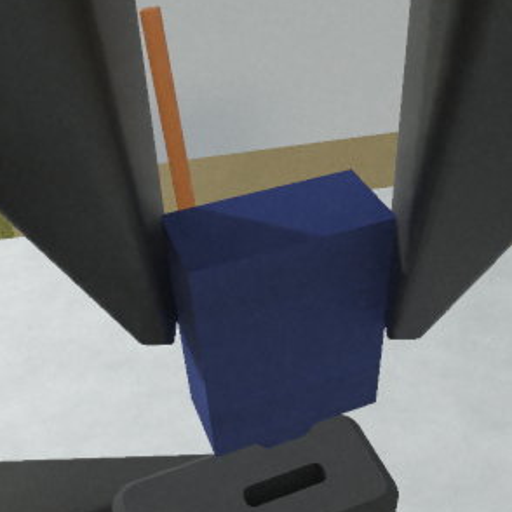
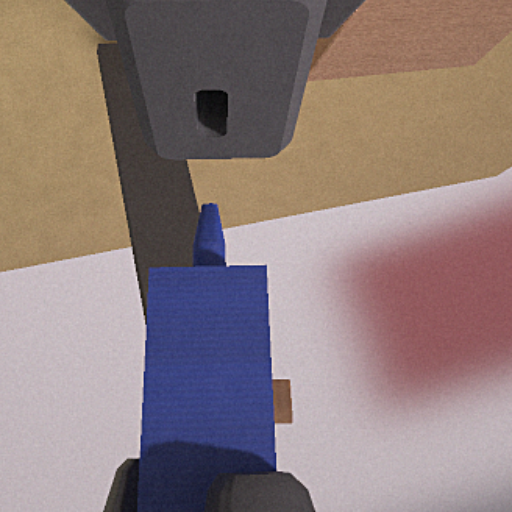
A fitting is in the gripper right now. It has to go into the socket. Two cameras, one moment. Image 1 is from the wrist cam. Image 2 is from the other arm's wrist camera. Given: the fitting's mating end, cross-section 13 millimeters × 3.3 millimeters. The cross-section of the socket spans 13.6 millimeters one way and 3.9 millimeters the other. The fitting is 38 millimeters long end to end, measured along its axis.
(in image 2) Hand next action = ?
It's lined up and straight, so slide it straight in.

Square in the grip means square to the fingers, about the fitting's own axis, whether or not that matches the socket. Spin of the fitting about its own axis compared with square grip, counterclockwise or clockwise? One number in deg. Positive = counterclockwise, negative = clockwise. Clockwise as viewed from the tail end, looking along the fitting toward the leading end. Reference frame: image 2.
21
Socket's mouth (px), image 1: [285, 484]
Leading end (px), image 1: [284, 437]
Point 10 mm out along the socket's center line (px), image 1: [283, 445]
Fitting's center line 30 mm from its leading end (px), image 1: [279, 273]
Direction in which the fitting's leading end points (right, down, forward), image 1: [0.02, 0.72, 0.69]
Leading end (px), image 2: [210, 212]
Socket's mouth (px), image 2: [211, 115]
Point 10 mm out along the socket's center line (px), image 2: [211, 194]
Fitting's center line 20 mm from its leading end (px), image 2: [210, 420]
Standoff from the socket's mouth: 12.1 mm
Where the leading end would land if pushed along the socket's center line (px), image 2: [209, 115]
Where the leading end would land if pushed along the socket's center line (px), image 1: [285, 485]
